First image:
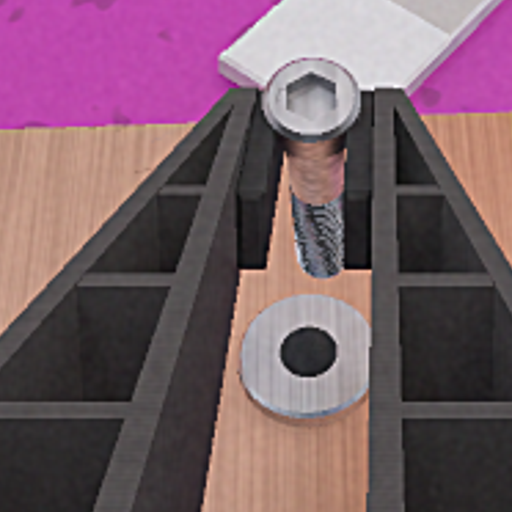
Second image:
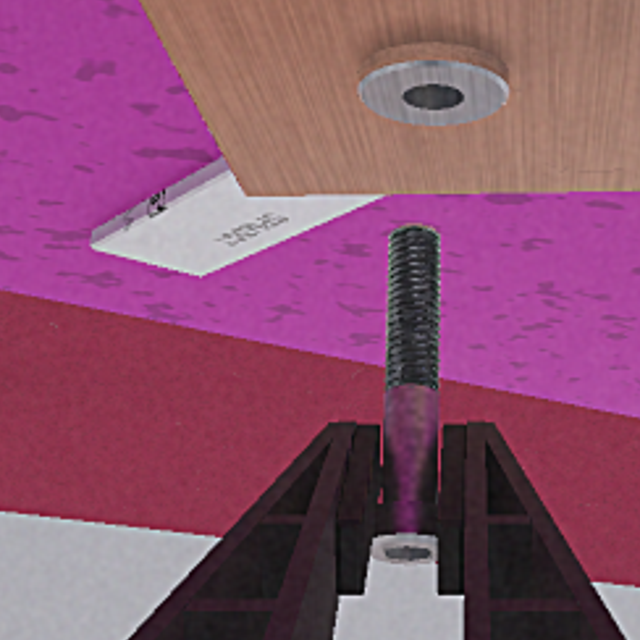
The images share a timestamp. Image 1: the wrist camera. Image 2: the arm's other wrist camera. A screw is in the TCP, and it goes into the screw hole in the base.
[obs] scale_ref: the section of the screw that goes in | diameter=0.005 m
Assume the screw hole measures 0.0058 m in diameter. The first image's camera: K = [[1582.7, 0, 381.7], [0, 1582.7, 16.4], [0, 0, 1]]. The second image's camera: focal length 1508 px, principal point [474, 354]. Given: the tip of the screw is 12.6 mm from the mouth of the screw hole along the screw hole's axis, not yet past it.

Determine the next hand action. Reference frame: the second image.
Swing the screw's back end 9.8 degrees away from the camera, pivoting on its tip. Move the screw 2 mm right and 3 mm toward the camera. Then guide it straight in.
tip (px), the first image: [323, 256]
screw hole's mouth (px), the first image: [308, 351]
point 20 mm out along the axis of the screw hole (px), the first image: [300, 236]
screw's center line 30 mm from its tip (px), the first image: [311, 98]
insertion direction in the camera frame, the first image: [0.00, 0.68, 0.74]
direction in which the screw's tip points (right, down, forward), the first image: [0.00, 0.54, 0.84]
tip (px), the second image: [414, 236]
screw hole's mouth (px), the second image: [433, 97]
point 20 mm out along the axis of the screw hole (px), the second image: [432, 304]
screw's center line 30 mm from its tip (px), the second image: [408, 548]
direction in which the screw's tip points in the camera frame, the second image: [0.00, -0.91, 0.41]
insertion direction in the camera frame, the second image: [0.00, -0.97, 0.25]
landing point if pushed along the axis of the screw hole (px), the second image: [416, 109]
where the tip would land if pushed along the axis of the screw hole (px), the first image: [326, 326]
